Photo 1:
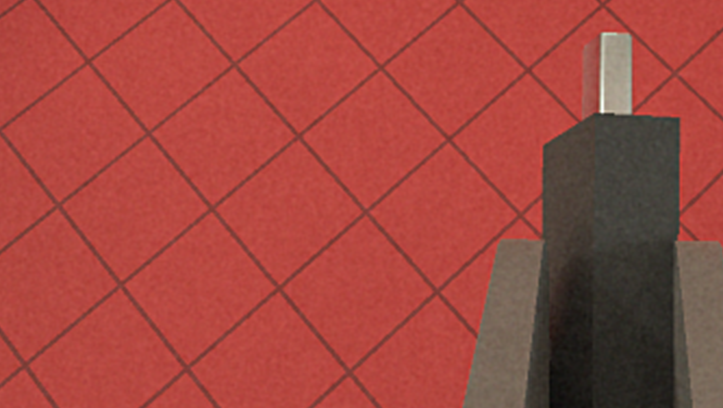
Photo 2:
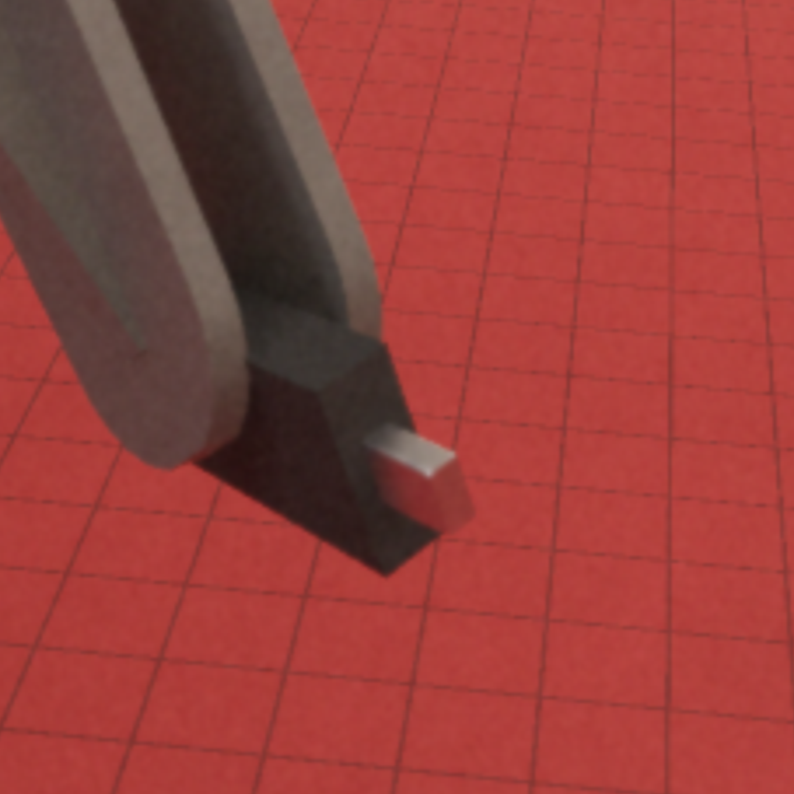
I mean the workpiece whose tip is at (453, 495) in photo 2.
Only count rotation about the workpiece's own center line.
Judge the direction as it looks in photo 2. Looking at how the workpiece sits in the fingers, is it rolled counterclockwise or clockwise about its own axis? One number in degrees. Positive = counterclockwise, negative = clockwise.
16
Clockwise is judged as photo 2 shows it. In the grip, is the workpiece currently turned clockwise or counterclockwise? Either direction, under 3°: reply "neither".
counterclockwise
